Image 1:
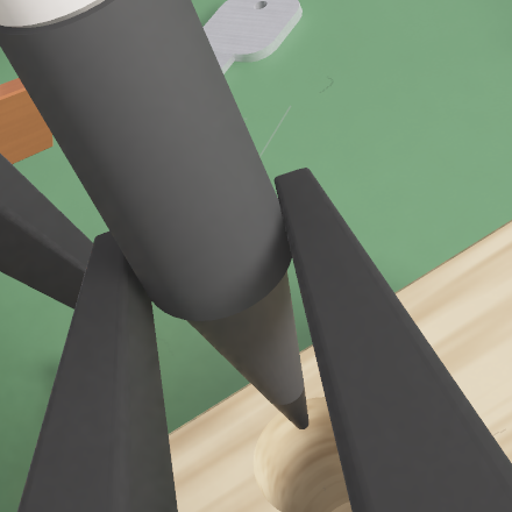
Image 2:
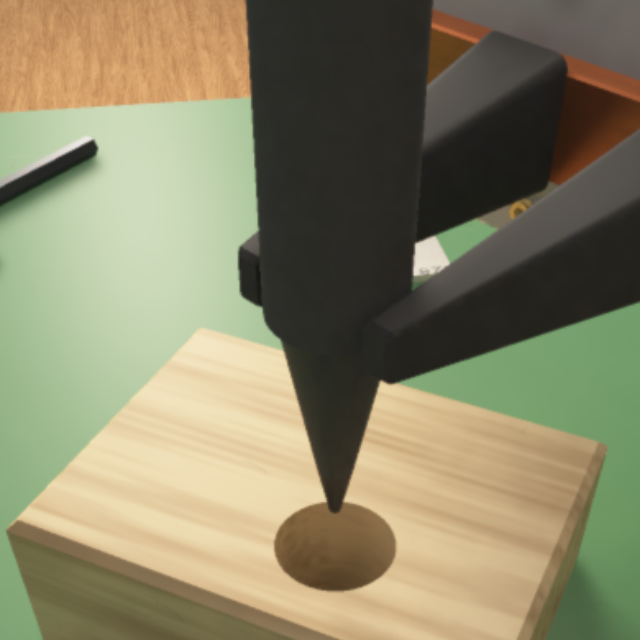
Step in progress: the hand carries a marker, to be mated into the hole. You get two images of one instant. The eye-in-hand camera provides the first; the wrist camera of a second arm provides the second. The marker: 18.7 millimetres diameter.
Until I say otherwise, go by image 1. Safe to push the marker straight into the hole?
Yes. It's lined up and straight, so slide it straight in.
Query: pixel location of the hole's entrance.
[319, 456]
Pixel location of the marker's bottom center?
[302, 423]
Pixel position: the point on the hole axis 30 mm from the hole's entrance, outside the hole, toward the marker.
[253, 328]
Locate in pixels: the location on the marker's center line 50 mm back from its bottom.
[173, 172]
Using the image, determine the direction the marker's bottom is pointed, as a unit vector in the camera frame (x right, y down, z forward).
[0.42, 0.73, 0.55]
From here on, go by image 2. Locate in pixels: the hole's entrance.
[335, 544]
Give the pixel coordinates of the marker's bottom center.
[335, 508]
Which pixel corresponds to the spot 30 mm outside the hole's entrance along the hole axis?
[336, 396]
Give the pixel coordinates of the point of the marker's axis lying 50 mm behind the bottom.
[337, 205]
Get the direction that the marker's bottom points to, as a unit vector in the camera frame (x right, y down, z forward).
[-0.01, 0.69, 0.72]
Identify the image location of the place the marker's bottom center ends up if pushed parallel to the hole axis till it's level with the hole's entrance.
[334, 545]
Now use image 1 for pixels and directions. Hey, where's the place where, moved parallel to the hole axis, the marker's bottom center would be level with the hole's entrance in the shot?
[318, 455]
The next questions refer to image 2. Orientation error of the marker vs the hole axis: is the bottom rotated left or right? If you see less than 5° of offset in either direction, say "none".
none
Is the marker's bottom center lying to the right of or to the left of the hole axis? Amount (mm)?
left, 0.1 mm
